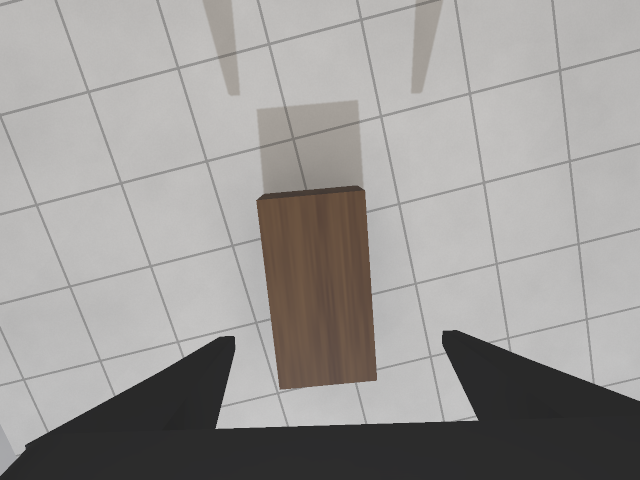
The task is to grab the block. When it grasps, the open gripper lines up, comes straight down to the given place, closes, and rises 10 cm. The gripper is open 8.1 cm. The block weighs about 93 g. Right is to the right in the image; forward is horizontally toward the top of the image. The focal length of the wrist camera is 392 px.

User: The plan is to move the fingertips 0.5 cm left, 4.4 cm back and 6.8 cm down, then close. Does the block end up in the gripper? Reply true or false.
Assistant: true

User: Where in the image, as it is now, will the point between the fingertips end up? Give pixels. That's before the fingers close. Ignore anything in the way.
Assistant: (322, 355)

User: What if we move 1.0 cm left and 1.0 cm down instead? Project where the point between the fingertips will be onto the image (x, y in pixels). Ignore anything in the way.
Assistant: (314, 329)

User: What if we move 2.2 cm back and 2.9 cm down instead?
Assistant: (334, 355)

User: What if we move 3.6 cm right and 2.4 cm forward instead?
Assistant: (434, 279)

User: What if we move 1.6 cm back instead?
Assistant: (338, 377)

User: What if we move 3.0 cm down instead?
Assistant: (333, 309)

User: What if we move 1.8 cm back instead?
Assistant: (338, 379)

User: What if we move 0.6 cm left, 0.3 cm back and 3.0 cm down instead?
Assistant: (321, 316)

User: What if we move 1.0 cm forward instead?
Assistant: (340, 316)
